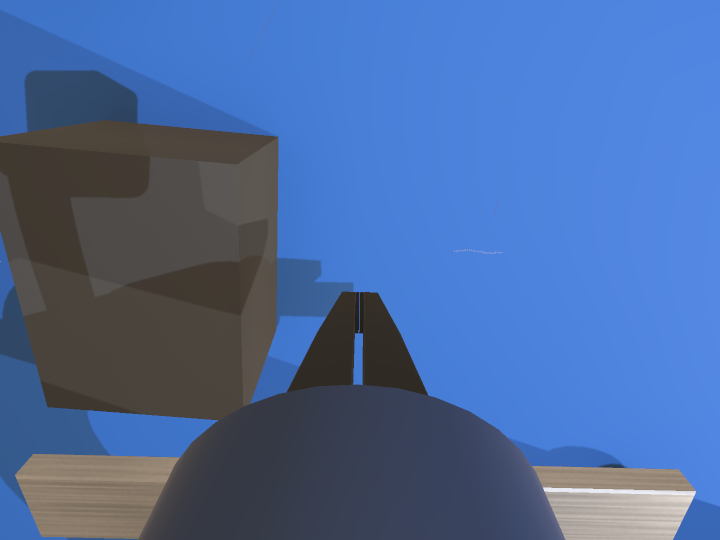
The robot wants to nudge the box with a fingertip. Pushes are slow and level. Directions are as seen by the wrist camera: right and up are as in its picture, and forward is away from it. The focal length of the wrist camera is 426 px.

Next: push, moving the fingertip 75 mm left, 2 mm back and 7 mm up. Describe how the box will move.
It slides along with almost no turn.
